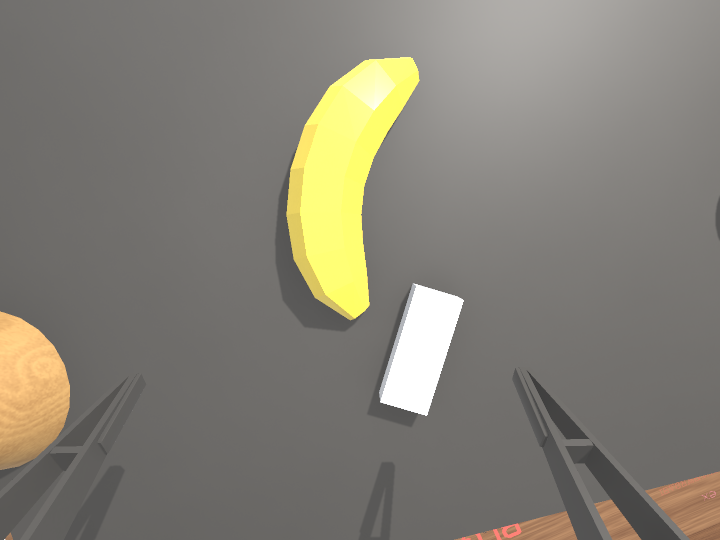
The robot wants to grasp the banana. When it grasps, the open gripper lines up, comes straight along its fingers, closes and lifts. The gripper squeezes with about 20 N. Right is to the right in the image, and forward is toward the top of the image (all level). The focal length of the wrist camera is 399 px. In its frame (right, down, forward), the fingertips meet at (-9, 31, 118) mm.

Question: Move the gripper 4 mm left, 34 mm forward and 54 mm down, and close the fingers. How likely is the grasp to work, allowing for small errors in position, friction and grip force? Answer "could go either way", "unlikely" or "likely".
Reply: could go either way

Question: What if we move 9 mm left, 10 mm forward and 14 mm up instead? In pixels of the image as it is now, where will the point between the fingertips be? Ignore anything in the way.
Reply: (289, 354)

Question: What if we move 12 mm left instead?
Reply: (287, 375)

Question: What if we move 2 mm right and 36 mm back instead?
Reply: (335, 491)
